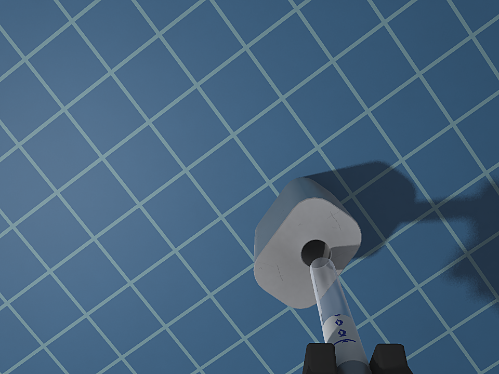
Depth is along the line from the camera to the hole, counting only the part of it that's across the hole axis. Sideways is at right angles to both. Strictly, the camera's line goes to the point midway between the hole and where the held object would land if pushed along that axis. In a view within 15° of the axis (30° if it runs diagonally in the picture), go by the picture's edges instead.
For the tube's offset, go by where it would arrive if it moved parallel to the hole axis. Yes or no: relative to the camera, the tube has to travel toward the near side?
Yes
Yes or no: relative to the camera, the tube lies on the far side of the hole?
Yes
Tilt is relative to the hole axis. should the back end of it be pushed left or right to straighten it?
right
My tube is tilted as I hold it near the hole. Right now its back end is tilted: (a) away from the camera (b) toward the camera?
a
